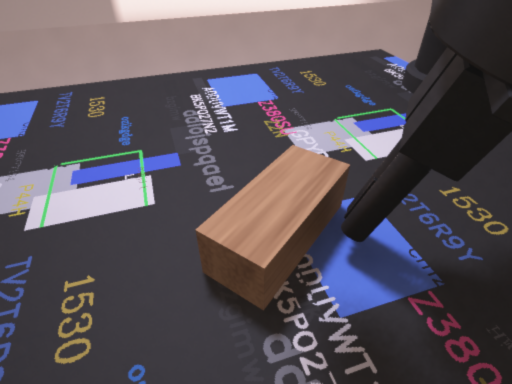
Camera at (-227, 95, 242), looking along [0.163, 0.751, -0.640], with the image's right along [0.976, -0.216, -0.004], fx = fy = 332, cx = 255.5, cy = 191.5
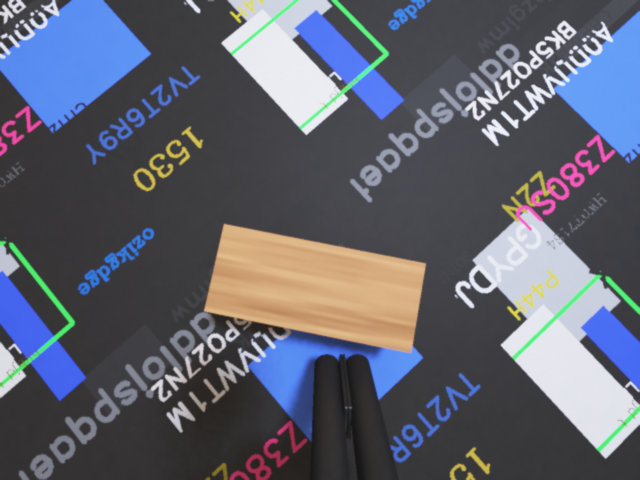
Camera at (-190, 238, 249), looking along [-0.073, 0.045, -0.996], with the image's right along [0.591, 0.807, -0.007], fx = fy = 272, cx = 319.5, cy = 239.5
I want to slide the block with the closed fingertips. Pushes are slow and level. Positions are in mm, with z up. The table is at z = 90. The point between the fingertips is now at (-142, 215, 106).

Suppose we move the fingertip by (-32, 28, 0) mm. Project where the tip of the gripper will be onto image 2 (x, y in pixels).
(347, 282)

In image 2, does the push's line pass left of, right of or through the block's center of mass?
Right of it

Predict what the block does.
It slides, and turns counterclockwise by about 30° (seen from above).

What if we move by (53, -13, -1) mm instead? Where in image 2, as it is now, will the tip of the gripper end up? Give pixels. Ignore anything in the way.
(384, 470)

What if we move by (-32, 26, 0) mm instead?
(344, 283)

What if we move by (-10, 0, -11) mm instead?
(329, 343)
